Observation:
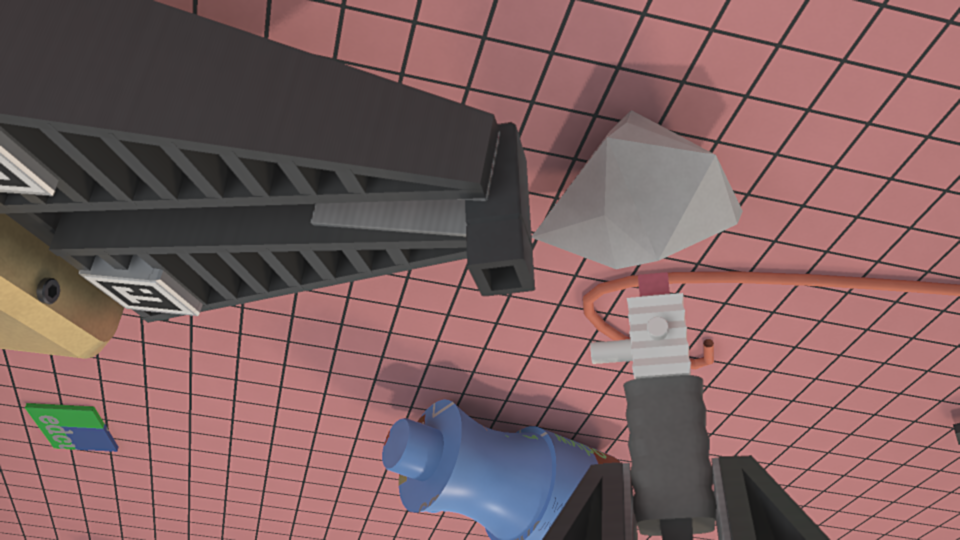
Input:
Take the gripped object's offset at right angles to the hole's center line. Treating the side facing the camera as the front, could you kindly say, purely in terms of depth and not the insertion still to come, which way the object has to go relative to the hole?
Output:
Toward the front
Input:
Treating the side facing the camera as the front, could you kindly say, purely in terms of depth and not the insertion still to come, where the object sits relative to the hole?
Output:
Behind it
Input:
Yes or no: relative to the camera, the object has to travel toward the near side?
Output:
Yes
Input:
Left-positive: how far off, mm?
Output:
-22 mm
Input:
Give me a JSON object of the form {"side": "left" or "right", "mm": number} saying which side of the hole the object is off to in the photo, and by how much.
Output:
{"side": "right", "mm": 22}
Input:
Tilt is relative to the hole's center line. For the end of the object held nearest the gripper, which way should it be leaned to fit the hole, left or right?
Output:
right
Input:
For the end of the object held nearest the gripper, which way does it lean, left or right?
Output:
left
